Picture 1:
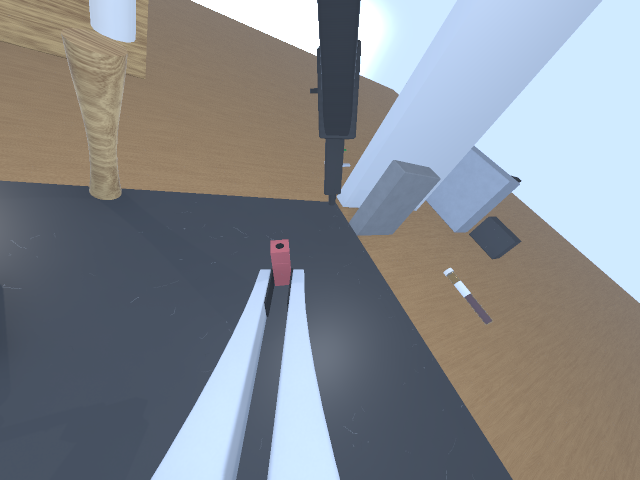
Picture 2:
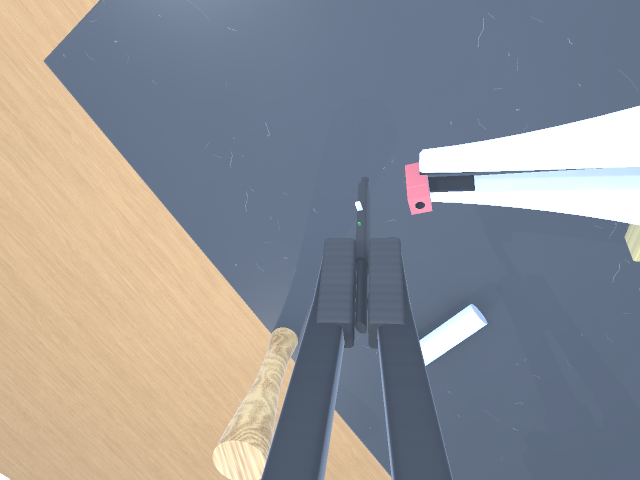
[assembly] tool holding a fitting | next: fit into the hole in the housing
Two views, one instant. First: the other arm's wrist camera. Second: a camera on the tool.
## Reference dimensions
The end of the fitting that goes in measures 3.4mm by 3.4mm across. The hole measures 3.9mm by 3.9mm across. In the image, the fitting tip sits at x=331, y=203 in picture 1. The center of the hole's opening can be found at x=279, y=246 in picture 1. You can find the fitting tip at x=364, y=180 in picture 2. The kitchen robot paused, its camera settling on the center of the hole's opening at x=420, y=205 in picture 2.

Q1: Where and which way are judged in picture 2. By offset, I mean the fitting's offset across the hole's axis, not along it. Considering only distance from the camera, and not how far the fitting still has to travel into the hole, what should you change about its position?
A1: Move it farther from the camera

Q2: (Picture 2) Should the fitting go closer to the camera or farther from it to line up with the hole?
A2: Farther

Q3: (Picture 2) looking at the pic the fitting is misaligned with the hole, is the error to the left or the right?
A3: to the left

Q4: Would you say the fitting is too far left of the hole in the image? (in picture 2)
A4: Yes

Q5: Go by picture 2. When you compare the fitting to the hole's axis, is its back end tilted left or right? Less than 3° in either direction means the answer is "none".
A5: none

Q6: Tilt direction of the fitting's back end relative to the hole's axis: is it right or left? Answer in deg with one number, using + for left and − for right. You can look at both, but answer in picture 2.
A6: 0
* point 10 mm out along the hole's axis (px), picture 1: x=277, y=229
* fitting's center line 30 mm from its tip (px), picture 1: x=334, y=145
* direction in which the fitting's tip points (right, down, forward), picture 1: [-0.01, 0.75, 0.66]
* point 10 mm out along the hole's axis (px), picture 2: x=421, y=222
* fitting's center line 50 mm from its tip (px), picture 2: x=361, y=288
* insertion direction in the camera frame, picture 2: [0.09, -0.72, 0.69]
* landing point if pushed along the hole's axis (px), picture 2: x=365, y=162
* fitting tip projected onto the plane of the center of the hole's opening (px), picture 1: x=330, y=221

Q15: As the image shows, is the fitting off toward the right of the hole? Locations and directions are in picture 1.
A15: Yes

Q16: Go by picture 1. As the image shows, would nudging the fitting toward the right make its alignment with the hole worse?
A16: Yes
